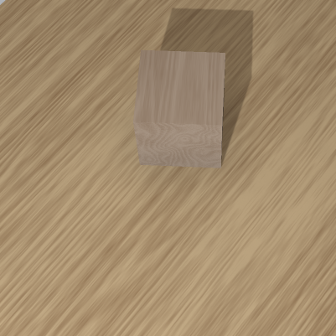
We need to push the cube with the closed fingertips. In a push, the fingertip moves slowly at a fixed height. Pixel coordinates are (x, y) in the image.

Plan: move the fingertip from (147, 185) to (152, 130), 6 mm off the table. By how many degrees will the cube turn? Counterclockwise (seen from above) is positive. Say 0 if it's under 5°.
-34
